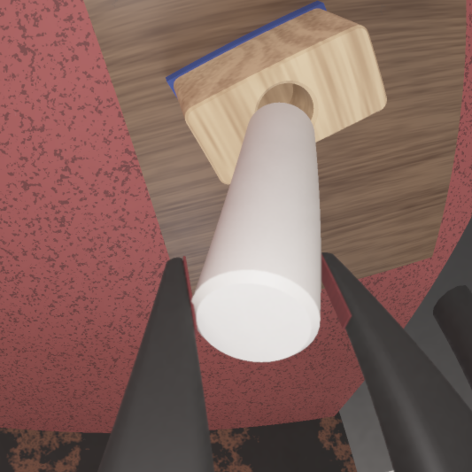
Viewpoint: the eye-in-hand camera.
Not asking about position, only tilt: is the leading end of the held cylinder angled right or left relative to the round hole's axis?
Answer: right
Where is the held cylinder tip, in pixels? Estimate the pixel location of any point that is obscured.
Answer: [280, 133]
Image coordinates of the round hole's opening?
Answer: [287, 113]
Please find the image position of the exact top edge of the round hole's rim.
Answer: [292, 84]
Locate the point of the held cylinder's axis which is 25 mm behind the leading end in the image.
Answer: [278, 156]
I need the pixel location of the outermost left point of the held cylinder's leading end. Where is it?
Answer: [251, 127]
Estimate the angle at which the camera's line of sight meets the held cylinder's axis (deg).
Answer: 22
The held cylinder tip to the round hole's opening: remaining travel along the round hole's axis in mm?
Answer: 25 mm
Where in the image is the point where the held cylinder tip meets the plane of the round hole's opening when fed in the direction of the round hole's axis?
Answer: [265, 113]
